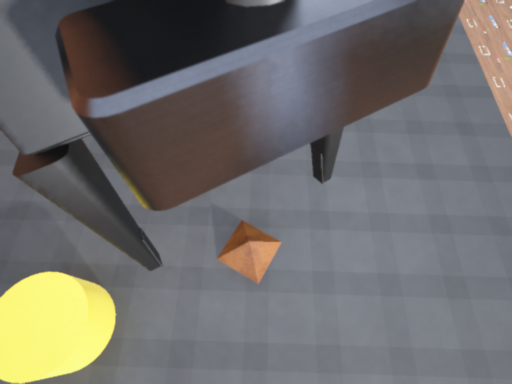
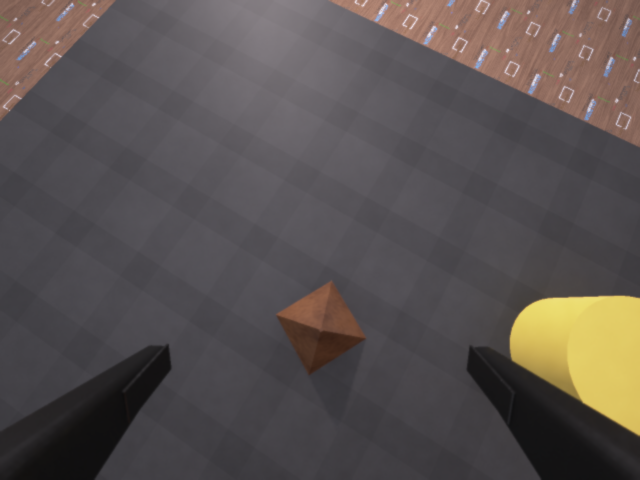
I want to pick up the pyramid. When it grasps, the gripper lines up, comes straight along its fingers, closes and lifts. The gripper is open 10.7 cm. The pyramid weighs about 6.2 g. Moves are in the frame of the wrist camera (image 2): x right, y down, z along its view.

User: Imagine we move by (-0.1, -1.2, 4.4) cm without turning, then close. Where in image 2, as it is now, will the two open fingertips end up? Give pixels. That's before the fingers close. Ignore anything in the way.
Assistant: (212, 298) and (422, 299)

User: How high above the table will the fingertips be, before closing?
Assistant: 1.3 cm

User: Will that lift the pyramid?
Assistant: No.

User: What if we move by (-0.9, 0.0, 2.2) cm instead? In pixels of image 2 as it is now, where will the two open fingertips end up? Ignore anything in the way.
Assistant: (175, 336) and (421, 337)

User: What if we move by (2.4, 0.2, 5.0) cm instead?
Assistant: (264, 321) and (465, 322)

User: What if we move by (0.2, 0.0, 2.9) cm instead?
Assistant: (207, 330) and (439, 331)

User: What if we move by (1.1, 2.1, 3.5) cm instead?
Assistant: (230, 369) and (452, 370)
